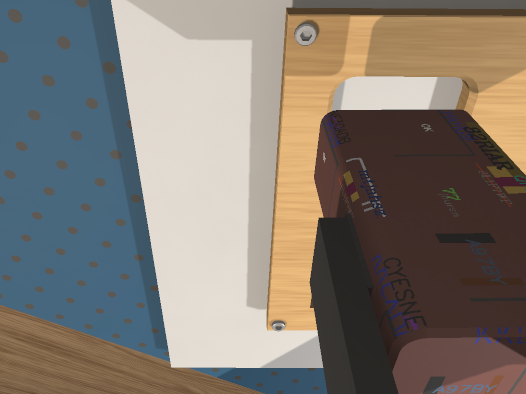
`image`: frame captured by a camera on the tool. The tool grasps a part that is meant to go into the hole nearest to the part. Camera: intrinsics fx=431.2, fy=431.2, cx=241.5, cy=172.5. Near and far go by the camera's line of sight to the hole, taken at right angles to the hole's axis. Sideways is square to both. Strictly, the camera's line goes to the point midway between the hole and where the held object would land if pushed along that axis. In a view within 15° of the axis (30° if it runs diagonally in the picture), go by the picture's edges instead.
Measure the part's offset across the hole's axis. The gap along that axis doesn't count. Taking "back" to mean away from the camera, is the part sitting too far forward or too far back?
too far forward
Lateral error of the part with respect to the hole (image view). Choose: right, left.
Left
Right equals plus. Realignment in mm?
6.2 mm
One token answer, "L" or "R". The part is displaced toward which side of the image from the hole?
L
